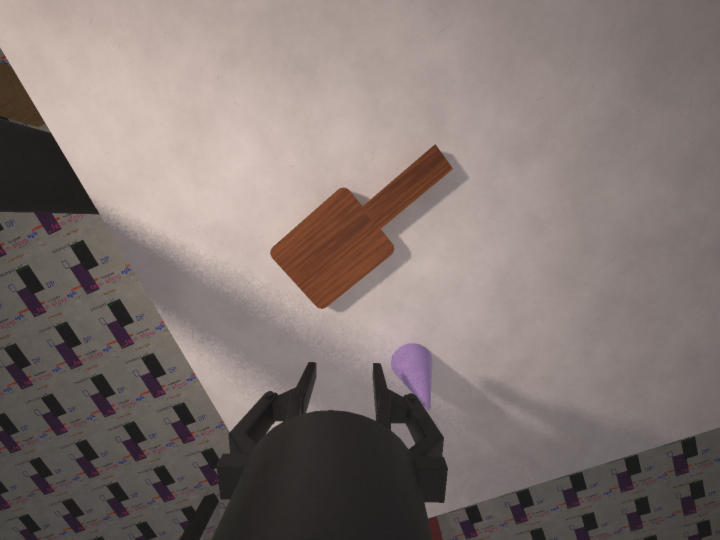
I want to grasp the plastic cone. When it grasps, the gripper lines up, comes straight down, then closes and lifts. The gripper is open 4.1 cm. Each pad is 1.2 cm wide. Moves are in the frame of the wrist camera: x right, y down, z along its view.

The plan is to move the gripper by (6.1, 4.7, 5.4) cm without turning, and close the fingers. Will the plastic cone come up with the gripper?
No.
